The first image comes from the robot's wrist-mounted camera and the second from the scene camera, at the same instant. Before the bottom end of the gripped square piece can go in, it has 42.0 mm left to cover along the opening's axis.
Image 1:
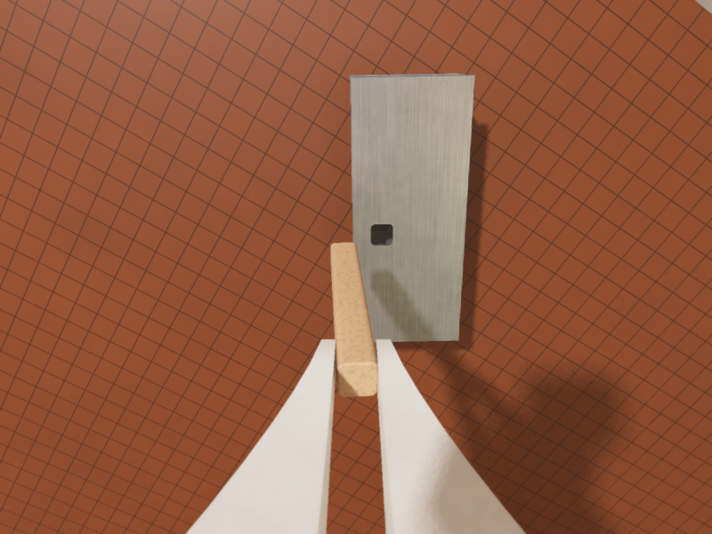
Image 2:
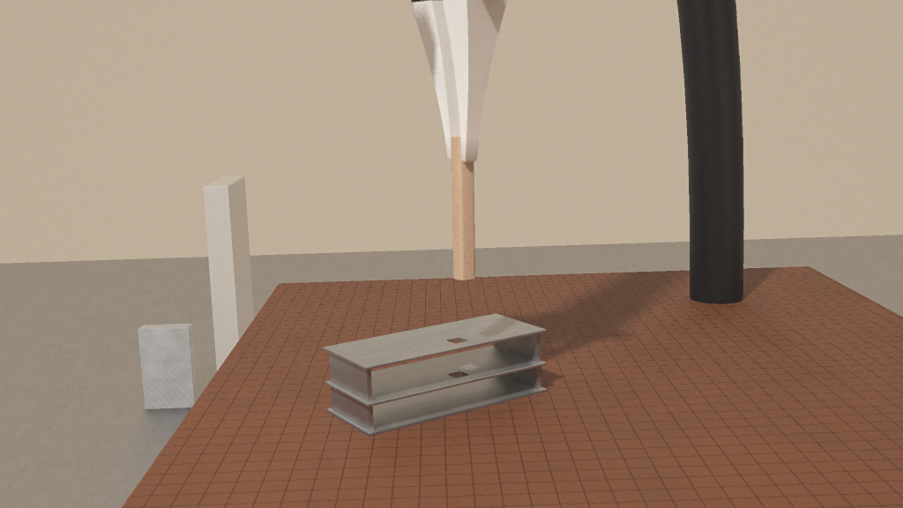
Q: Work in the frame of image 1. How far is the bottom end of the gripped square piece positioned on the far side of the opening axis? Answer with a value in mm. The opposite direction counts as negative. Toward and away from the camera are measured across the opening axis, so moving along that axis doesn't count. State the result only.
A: -7

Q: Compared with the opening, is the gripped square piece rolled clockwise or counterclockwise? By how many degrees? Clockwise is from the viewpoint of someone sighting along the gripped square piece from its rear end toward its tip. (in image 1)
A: clockwise, 1°

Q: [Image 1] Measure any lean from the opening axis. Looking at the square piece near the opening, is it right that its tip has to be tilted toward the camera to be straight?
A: No
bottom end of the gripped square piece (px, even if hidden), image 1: (343, 254)
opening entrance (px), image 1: (381, 234)
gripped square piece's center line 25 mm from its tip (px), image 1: (346, 281)
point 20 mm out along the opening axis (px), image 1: (384, 248)
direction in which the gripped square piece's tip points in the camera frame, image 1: [-0.07, -0.40, 0.91]
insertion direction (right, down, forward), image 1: [-0.01, -0.36, 0.93]
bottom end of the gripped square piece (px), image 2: (464, 279)
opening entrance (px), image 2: (457, 340)
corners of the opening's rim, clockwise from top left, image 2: (445, 340), (459, 337), (469, 340), (454, 343)
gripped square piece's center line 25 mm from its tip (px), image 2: (463, 237)
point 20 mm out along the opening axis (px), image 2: (456, 308)
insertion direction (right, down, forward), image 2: [0.03, 0.98, 0.18]
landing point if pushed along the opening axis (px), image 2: (466, 348)
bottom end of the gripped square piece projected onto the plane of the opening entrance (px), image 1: (344, 224)
